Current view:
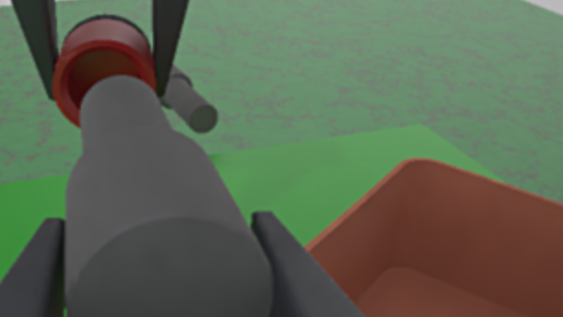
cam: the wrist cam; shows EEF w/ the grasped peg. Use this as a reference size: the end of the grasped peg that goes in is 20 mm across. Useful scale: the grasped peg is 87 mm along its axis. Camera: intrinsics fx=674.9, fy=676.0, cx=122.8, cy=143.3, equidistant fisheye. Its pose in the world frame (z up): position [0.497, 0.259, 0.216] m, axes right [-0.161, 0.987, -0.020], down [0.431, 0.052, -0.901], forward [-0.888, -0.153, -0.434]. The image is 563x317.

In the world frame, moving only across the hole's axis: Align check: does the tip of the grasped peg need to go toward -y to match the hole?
yes
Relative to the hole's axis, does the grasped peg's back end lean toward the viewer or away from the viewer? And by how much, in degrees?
toward, 9°
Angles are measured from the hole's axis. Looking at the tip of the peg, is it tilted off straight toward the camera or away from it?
Away
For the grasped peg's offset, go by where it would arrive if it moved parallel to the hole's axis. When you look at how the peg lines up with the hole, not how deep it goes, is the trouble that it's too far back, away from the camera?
No
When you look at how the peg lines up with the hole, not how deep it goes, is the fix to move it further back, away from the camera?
Yes
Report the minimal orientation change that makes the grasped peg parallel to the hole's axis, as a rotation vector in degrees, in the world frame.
[-1, 8, -5]
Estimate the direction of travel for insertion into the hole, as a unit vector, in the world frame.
[-0.99, -0.15, 0.04]
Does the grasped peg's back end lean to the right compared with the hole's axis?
yes
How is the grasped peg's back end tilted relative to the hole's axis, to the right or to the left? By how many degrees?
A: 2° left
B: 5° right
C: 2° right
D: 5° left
B
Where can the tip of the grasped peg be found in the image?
(120, 115)
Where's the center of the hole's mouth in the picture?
(103, 88)
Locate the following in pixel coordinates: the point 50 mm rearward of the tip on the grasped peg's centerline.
(142, 196)
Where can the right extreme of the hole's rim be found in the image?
(141, 90)
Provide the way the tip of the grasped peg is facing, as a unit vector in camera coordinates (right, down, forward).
[-0.08, -0.33, 0.94]
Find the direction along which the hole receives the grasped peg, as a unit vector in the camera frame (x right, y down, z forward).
[0.01, -0.47, 0.88]
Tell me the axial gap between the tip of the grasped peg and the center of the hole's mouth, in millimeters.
24 mm
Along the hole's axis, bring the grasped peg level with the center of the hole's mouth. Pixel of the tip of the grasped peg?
(121, 78)
